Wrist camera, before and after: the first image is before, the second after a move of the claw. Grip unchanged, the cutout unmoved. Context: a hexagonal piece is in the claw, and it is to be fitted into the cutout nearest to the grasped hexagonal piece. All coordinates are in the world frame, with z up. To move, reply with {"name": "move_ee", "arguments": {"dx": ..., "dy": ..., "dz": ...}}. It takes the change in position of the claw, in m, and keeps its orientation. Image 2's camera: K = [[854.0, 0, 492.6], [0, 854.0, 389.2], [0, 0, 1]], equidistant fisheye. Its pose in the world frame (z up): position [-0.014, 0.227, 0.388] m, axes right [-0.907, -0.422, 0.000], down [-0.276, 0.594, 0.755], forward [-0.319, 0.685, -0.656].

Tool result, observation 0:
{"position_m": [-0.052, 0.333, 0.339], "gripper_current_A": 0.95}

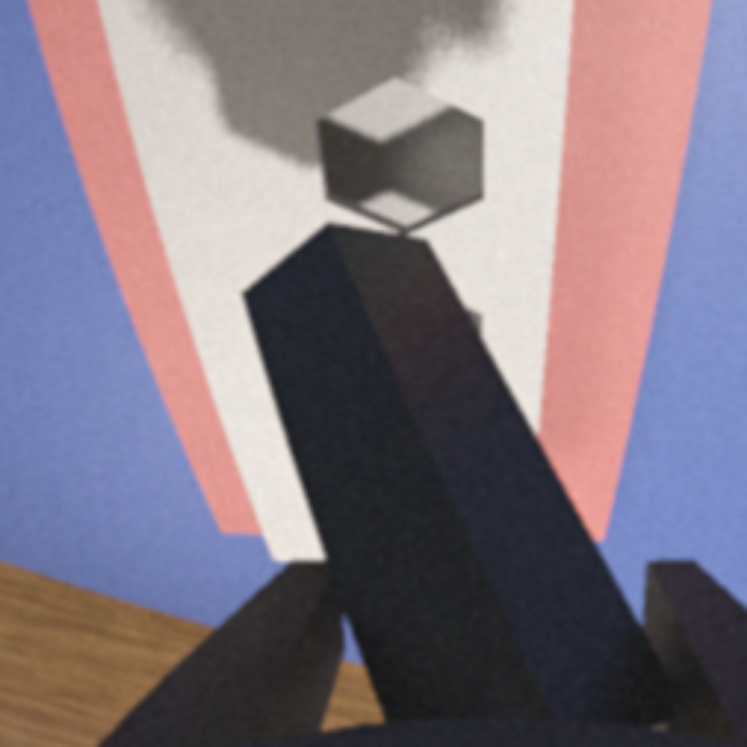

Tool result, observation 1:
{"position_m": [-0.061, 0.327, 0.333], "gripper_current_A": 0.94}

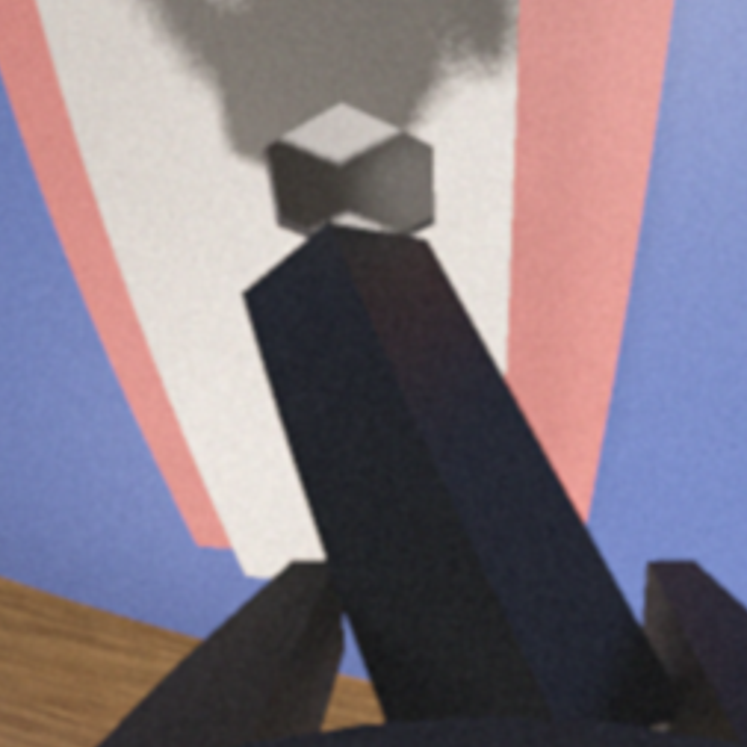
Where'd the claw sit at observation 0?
[-0.052, 0.333, 0.339]
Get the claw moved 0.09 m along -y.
{"name": "move_ee", "arguments": {"dx": 0.000, "dy": -0.090, "dz": 0.000}}
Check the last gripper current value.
0.94 A
